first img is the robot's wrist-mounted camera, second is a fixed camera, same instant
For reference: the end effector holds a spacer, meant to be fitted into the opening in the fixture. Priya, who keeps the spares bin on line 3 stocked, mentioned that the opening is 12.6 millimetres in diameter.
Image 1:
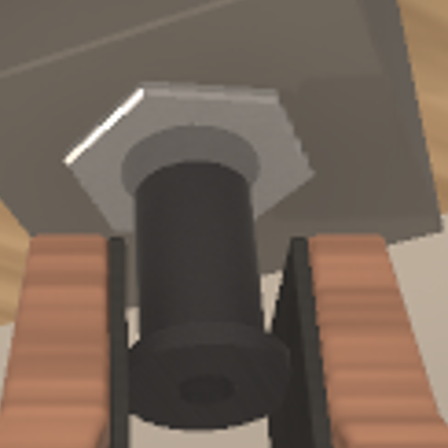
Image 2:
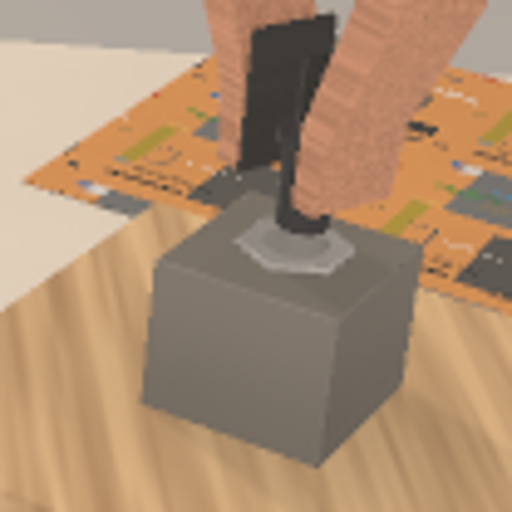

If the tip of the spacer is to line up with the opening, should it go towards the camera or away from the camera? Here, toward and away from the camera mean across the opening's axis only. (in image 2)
Towards
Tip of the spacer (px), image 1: (192, 198)
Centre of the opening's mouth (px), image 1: (189, 171)
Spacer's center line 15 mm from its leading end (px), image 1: (202, 345)
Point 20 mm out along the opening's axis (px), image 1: (202, 364)
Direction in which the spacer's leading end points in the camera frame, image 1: [-0.01, -0.83, 0.55]
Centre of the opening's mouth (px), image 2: (295, 242)
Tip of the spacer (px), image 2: (302, 222)
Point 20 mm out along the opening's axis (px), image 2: (308, 145)
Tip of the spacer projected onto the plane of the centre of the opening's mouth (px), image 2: (299, 241)
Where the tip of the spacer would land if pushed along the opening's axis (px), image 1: (189, 164)
